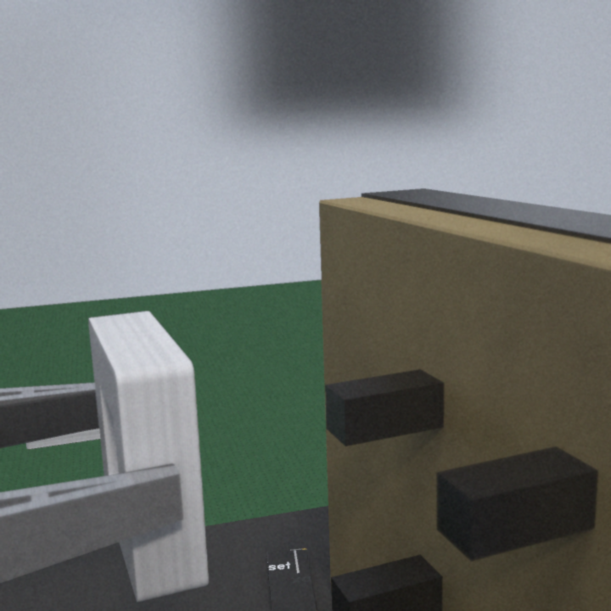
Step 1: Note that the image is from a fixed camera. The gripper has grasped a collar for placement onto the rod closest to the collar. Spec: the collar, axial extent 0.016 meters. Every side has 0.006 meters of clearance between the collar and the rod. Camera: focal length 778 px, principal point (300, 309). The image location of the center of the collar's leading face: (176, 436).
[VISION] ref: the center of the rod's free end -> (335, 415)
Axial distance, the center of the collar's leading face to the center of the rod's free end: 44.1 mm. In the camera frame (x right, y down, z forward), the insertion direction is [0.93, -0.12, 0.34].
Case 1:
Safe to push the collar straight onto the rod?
Yes. It's lined up and straight, so push it straight on.
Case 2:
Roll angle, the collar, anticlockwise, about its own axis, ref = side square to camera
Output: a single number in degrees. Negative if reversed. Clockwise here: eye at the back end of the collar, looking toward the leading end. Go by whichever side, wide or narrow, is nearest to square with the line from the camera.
-23
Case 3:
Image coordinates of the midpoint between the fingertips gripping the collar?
(153, 439)
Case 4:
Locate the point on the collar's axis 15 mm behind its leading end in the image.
(115, 447)
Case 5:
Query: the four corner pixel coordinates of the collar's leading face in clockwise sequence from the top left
(148, 309), (193, 363), (209, 589), (163, 489)
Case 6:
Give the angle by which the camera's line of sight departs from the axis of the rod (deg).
69°
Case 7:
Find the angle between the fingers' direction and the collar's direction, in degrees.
0°
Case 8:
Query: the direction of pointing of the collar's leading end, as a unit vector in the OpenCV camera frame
[0.93, -0.12, 0.34]
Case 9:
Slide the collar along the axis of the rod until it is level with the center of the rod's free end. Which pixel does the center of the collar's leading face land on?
(337, 407)
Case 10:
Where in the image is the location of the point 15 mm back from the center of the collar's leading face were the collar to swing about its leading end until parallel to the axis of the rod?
(115, 447)
